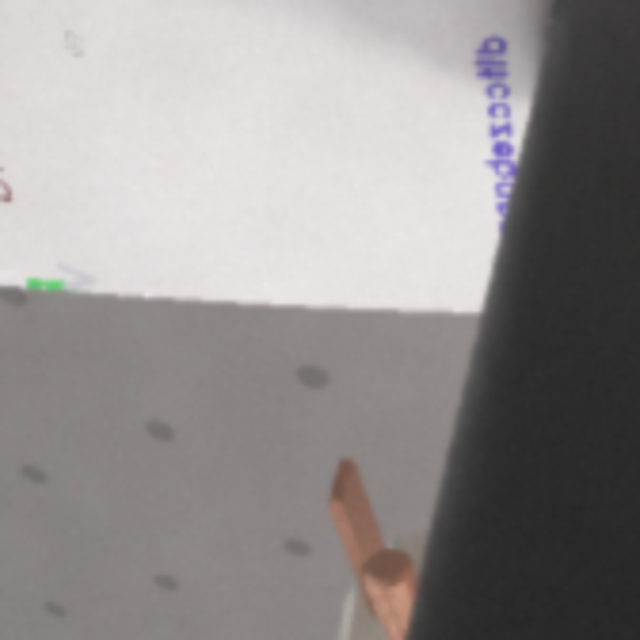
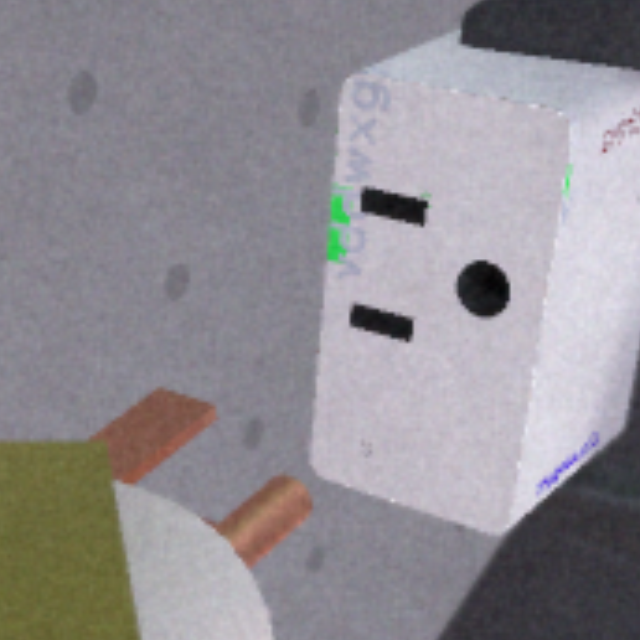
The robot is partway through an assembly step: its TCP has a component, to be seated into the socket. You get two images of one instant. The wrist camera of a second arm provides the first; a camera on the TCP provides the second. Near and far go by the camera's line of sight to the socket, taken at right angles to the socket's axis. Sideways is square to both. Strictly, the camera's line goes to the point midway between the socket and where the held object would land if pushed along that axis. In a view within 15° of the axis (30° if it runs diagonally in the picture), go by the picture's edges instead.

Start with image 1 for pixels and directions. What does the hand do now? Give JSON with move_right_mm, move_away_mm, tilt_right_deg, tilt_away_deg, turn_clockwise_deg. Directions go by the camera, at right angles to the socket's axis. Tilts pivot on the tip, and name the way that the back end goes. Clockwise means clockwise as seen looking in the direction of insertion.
{"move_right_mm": -7.6, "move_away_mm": 3.1, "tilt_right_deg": -6, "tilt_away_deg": 2, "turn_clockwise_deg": 0}
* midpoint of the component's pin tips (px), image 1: (395, 517)
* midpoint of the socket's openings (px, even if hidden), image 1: (243, 199)
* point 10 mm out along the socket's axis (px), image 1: (262, 296)
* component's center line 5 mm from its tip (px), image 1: (407, 551)
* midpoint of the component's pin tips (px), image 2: (237, 476)
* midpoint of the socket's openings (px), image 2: (431, 276)
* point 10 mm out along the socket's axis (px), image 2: (383, 305)
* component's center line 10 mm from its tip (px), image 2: (174, 528)
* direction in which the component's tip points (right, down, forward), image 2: [0.61, -0.51, 0.60]
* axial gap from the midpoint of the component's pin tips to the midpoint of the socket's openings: 36 mm
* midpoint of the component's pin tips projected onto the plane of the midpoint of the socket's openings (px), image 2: (426, 351)
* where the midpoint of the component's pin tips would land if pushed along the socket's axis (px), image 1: (341, 206)
